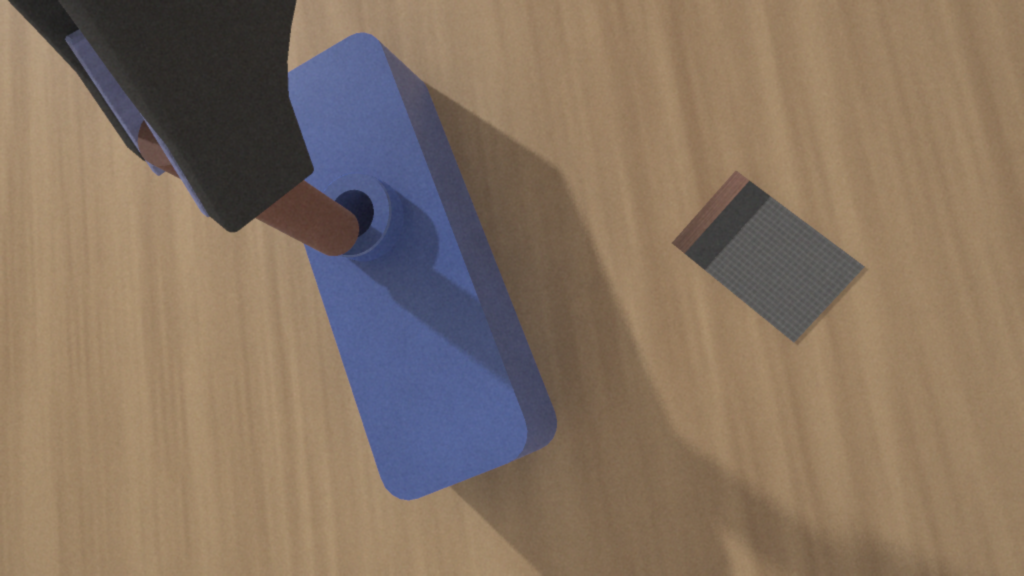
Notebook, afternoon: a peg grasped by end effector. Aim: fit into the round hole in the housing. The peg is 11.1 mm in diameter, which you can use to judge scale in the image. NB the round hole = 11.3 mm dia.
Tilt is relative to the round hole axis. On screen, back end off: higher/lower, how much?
Higher, 7°

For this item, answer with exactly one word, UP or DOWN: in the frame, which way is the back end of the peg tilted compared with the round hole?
UP

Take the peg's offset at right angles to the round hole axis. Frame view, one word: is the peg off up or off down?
down
